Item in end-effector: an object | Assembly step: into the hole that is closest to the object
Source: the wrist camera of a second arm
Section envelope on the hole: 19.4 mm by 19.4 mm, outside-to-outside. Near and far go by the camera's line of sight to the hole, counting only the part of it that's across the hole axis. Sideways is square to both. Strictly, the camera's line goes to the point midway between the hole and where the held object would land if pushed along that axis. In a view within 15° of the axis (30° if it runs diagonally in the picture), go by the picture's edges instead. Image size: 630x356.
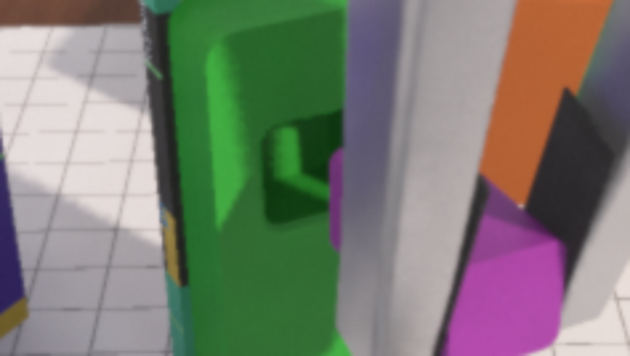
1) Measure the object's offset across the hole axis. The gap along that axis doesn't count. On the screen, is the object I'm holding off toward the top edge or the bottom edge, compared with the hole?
top
